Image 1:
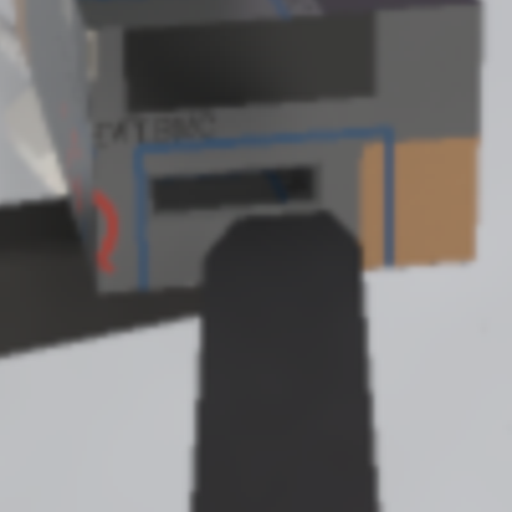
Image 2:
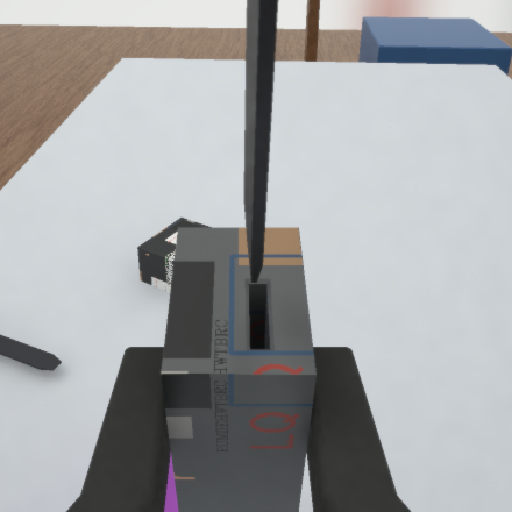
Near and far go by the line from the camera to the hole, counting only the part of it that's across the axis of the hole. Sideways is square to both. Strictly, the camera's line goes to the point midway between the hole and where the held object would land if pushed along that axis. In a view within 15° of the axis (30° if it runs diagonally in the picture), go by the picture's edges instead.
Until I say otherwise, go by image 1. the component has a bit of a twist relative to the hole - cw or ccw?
ccw
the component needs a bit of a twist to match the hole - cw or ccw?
cw
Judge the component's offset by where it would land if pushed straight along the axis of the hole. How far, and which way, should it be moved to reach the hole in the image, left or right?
2.7 mm left
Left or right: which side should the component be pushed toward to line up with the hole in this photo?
left
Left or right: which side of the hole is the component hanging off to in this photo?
right
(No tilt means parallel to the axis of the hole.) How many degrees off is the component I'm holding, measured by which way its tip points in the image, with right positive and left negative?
9.9°
